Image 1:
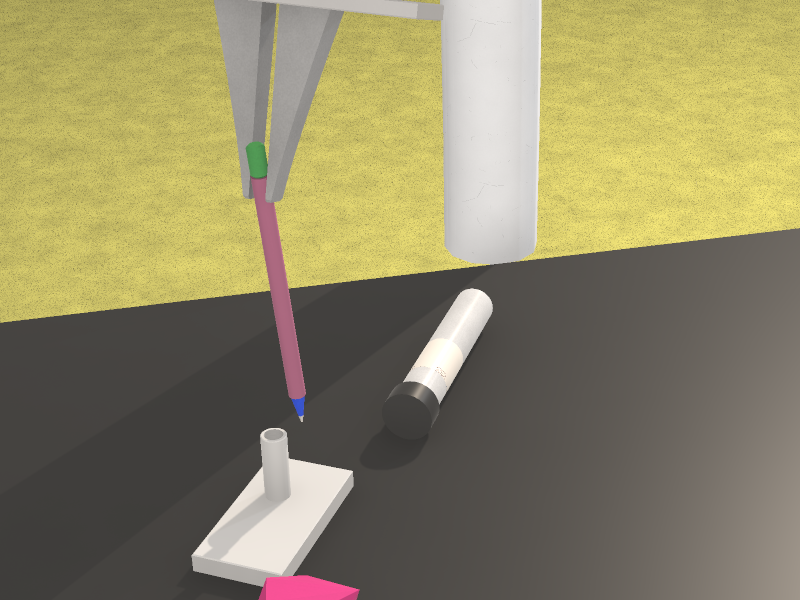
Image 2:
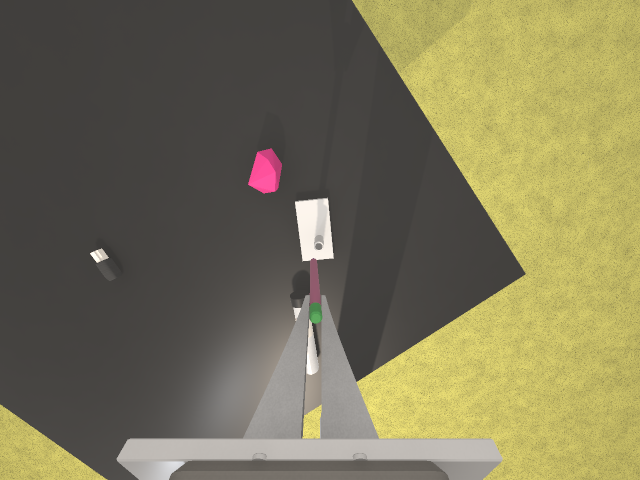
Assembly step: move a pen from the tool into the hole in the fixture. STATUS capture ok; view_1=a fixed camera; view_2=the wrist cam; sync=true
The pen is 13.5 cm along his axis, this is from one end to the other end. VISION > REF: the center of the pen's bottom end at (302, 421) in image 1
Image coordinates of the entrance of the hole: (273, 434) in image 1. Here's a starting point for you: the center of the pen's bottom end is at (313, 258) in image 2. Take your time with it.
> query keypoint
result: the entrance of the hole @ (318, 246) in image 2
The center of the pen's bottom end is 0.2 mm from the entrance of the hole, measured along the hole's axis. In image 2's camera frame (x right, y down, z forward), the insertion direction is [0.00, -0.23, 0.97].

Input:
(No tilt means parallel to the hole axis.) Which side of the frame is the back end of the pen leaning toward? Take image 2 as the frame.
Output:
Right
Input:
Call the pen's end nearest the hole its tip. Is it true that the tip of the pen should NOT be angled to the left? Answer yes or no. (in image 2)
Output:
yes
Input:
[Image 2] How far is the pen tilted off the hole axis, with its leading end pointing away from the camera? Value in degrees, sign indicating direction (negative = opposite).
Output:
+5
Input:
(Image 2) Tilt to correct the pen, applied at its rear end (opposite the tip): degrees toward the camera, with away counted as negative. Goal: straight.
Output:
-5°
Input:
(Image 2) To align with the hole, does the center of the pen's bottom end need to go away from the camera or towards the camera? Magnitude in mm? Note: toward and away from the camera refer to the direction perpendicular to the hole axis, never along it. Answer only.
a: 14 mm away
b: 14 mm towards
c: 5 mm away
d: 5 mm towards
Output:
b
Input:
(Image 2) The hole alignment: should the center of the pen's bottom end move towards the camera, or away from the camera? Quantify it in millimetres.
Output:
towards, 14 mm
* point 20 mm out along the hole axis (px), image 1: (270, 395)
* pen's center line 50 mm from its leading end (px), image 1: (285, 326)
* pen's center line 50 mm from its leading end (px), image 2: (314, 271)
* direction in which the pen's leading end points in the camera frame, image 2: [-0.05, -0.14, 0.99]
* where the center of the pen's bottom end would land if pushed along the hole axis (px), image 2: (313, 258)
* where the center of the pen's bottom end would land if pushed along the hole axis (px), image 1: (302, 421)
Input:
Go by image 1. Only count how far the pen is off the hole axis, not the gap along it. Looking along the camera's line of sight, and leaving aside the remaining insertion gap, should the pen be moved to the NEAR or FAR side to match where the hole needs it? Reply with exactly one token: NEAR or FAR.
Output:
NEAR
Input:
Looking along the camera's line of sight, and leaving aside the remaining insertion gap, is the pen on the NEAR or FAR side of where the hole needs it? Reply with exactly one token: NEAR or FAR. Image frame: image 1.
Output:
FAR
